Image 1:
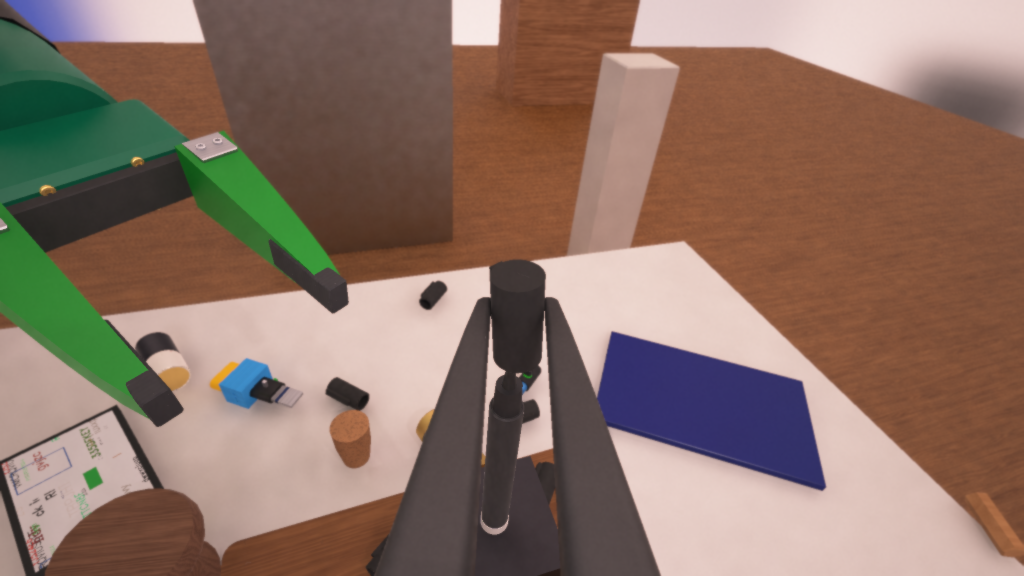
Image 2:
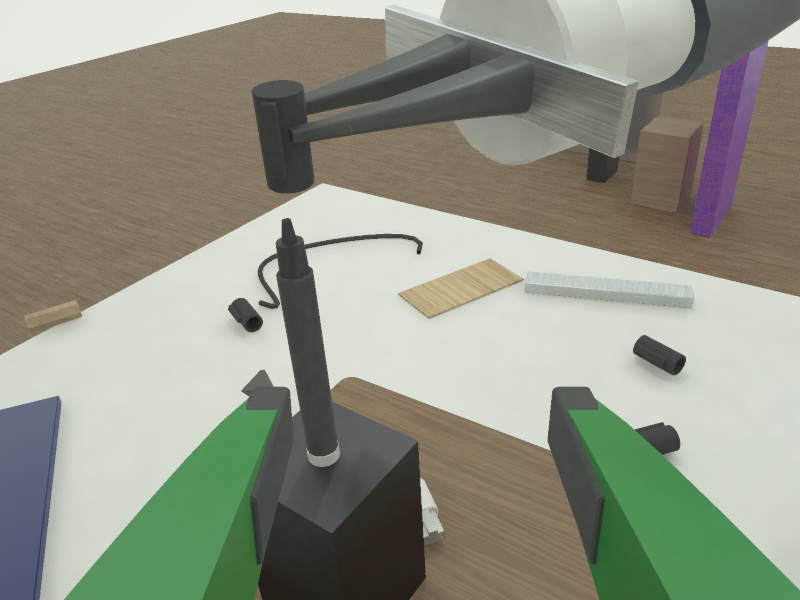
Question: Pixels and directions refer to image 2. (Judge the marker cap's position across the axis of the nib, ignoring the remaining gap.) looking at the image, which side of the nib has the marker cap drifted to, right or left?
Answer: right
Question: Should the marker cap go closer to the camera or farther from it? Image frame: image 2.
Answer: Closer
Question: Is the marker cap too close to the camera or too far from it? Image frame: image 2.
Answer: Too far
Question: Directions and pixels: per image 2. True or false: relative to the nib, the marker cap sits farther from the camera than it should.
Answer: True
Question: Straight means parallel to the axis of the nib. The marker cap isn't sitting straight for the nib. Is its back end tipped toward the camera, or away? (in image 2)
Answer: Toward
